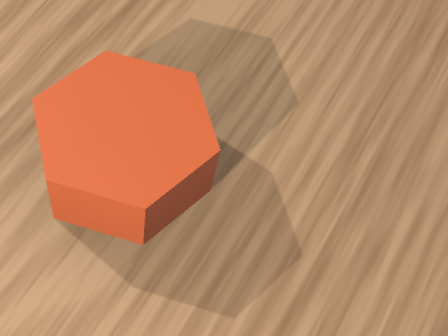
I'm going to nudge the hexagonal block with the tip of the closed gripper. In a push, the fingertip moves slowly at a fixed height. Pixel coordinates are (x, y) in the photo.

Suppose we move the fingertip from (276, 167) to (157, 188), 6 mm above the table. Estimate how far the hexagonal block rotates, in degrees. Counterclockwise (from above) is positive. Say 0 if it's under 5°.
-23

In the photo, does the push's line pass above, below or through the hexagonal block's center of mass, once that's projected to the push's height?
Below it

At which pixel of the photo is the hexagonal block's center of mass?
(124, 146)

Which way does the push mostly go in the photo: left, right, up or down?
left
